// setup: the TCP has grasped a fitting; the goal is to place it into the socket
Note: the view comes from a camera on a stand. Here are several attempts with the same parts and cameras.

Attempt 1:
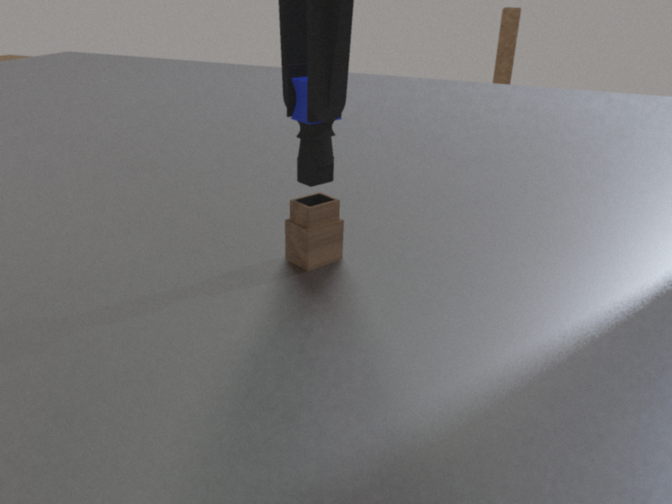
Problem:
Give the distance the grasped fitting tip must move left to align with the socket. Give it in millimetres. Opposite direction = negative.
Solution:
0.0
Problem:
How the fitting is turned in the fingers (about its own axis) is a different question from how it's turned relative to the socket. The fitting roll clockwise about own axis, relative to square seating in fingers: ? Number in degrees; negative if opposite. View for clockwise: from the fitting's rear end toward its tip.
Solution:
0
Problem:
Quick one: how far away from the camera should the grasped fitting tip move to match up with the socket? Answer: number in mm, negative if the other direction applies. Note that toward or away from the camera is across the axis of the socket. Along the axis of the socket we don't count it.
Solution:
0.0
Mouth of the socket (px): [314, 199]
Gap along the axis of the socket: 11.1 mm

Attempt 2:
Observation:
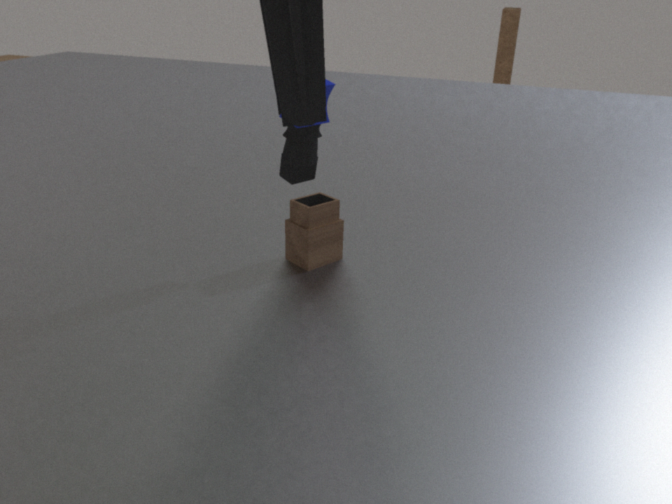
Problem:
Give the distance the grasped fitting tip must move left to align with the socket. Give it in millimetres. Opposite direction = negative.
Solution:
-10.6
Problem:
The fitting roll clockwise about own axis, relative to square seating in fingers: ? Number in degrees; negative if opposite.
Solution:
-31
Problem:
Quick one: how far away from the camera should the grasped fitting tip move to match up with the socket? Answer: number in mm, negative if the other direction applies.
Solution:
-5.9
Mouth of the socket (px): [314, 199]
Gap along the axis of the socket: 11.4 mm

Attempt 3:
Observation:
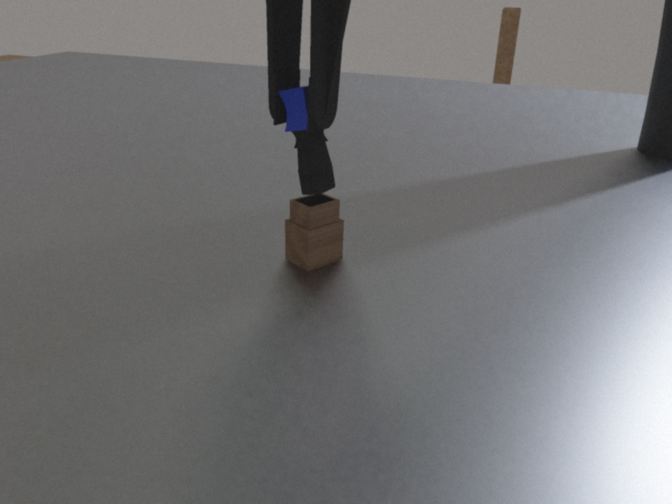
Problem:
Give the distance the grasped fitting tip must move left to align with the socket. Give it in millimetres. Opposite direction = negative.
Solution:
2.3
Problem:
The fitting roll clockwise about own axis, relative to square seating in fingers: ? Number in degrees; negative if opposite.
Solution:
0
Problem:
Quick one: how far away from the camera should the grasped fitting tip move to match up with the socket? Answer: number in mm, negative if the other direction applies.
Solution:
7.1
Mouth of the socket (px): [314, 199]
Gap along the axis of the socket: 7.8 mm

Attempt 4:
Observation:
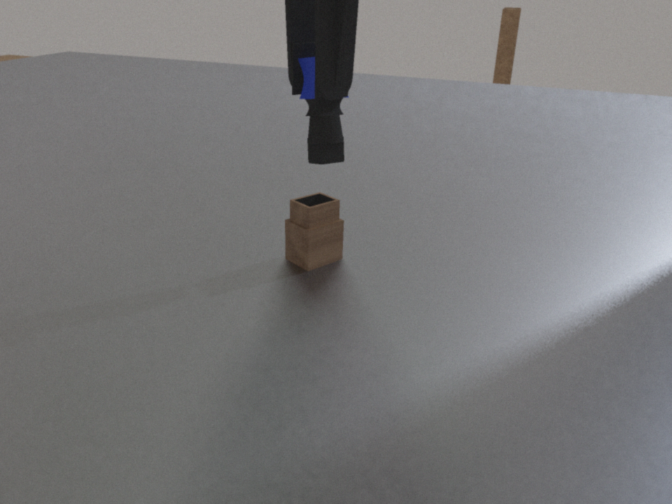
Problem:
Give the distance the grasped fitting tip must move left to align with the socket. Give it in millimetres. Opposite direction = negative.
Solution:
6.2
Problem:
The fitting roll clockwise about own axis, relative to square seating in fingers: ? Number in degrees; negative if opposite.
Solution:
0
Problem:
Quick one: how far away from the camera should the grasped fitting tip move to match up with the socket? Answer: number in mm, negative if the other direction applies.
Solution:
-5.9
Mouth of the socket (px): [314, 199]
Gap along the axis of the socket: 21.0 mm

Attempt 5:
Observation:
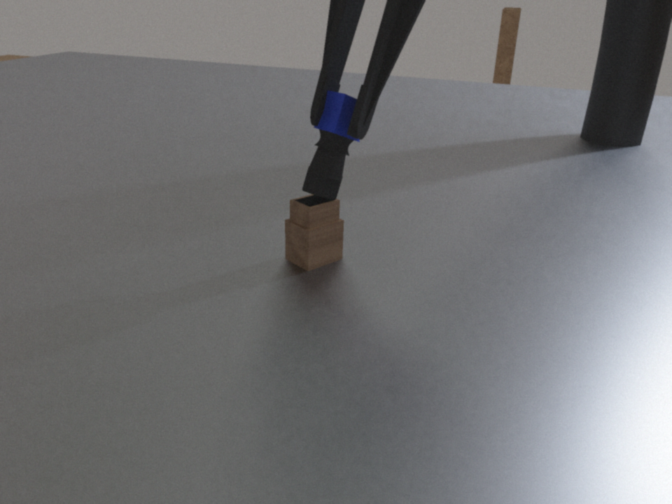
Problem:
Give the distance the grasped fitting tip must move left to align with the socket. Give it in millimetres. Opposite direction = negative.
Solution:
2.2
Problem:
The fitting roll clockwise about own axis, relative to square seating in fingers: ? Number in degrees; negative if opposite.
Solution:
25
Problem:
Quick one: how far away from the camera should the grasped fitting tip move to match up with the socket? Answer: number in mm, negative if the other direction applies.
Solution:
1.1
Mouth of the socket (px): [314, 199]
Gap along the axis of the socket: 3.2 mm

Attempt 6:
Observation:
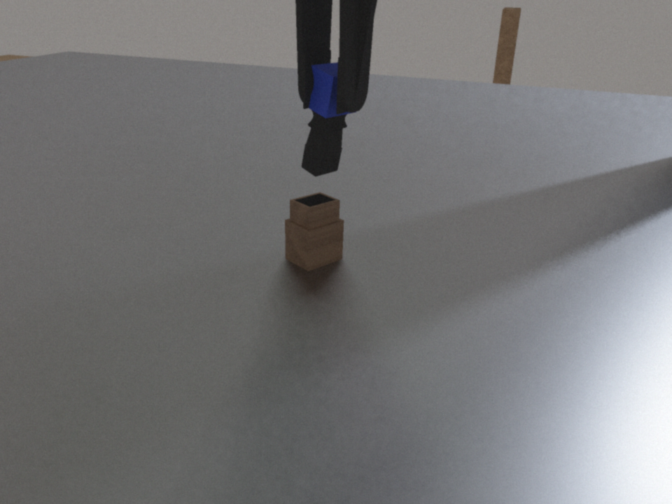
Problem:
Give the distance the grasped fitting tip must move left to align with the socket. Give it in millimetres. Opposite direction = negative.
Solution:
2.2
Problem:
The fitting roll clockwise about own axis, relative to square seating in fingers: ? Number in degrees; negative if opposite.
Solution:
13
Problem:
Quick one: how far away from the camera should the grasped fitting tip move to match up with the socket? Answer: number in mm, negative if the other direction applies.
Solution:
4.3
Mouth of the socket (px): [314, 199]
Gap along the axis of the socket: 19.9 mm

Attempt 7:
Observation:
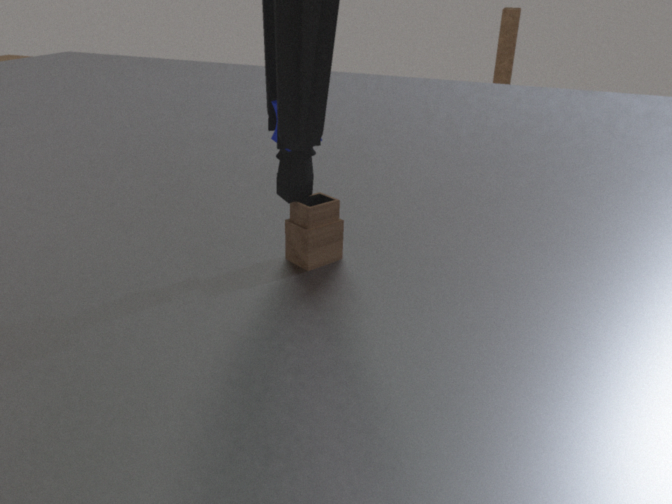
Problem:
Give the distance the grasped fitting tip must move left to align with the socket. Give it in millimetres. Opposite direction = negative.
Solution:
-12.0
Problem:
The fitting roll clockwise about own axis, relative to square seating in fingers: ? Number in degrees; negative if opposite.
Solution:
-22
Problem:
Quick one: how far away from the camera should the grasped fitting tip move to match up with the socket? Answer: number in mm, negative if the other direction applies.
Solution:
-1.7
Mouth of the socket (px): [314, 199]
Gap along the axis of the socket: 2.4 mm

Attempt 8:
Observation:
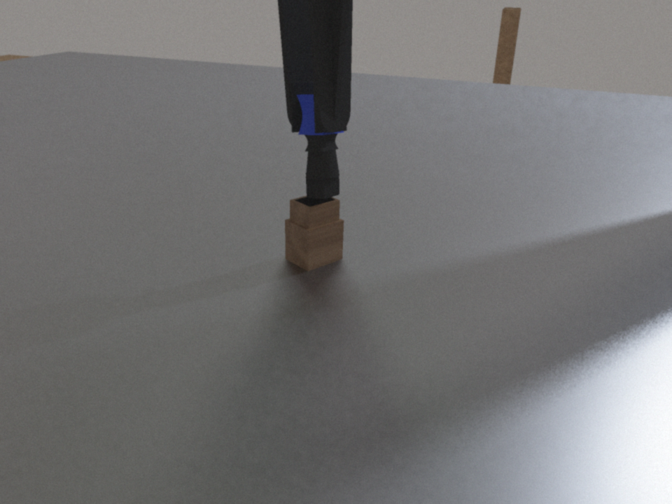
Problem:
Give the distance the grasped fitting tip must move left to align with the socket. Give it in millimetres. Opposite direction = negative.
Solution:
4.9
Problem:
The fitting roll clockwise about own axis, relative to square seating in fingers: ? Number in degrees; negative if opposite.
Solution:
-14
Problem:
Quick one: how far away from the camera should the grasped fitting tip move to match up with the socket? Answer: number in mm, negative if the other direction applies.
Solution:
-1.2
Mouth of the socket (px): [314, 199]
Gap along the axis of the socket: 1.9 mm
